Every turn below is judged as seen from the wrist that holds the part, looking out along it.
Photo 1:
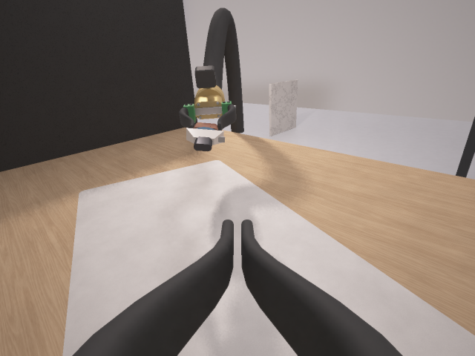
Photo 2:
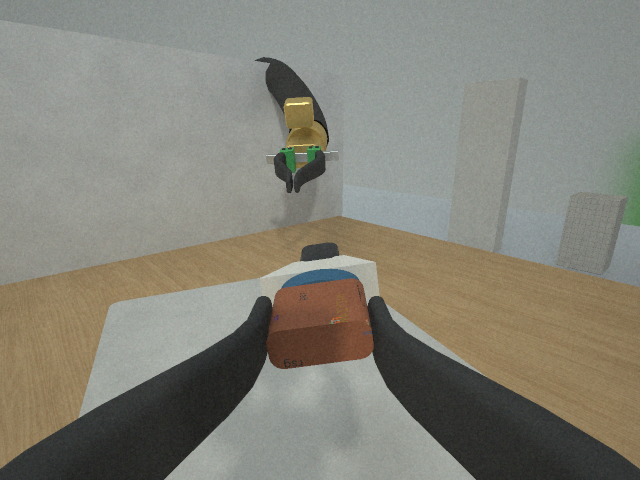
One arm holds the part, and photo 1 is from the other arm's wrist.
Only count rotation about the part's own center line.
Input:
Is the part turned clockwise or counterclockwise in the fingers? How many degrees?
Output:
Counterclockwise, 8.6°
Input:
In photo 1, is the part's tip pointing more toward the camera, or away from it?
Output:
Toward
